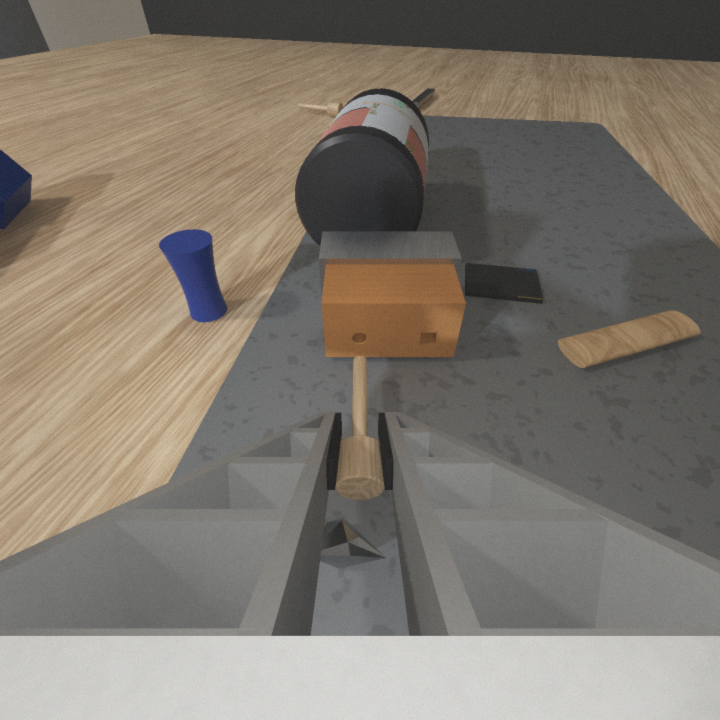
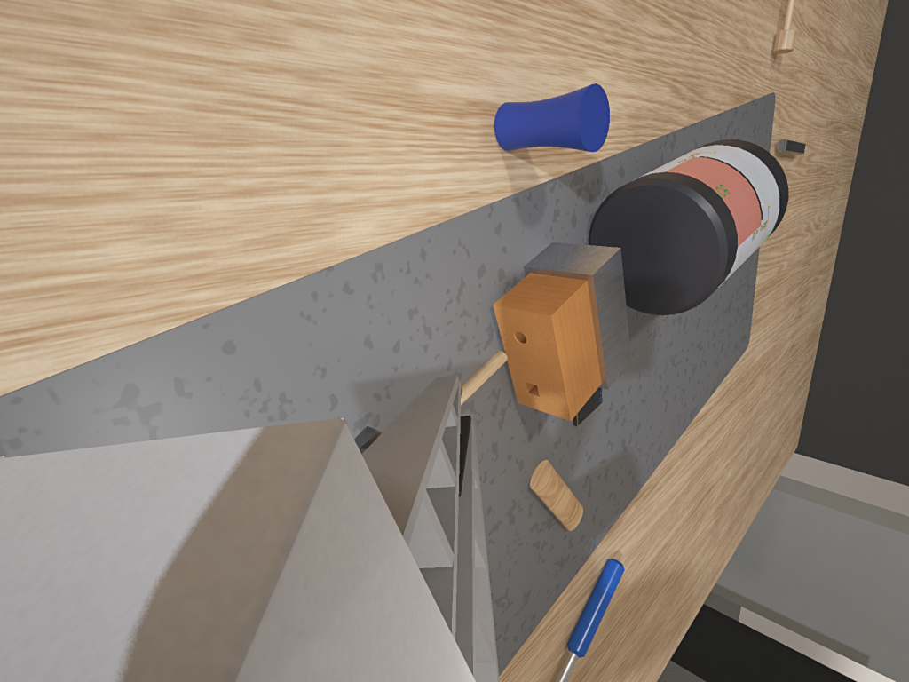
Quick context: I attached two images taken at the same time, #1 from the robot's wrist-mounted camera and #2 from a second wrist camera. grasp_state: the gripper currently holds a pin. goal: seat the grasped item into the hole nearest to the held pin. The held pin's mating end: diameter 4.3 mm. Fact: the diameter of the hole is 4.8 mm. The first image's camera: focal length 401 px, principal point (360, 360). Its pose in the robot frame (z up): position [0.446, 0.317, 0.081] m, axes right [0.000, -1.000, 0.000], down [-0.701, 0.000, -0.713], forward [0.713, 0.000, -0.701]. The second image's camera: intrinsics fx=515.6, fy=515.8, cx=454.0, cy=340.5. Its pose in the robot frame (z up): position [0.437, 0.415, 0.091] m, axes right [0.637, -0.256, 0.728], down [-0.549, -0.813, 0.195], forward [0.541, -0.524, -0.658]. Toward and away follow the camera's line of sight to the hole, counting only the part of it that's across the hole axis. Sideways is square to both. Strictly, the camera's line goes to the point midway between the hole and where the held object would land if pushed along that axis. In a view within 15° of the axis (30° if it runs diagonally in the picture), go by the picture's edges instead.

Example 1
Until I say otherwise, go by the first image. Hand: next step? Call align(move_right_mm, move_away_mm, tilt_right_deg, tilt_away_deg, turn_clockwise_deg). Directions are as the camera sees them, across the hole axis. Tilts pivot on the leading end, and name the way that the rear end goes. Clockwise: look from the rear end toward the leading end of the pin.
align(-0.1, 0.1, 0, 0, 0)
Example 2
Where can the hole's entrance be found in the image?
(359, 338)
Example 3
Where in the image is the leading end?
(360, 360)
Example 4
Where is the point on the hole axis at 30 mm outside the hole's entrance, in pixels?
(359, 407)
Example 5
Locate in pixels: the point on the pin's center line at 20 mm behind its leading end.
(360, 409)
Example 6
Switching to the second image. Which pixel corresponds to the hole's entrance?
(520, 337)
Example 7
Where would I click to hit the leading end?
(502, 355)
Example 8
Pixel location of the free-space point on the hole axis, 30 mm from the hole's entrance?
(466, 389)
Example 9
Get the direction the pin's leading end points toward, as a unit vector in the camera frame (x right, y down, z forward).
[0.64, -0.55, 0.54]
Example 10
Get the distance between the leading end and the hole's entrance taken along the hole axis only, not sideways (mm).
11
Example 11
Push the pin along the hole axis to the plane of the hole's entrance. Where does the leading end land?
(520, 338)
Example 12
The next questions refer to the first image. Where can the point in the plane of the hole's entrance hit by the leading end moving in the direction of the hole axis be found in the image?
(360, 338)
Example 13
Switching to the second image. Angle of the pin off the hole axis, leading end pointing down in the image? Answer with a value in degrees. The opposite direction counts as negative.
0
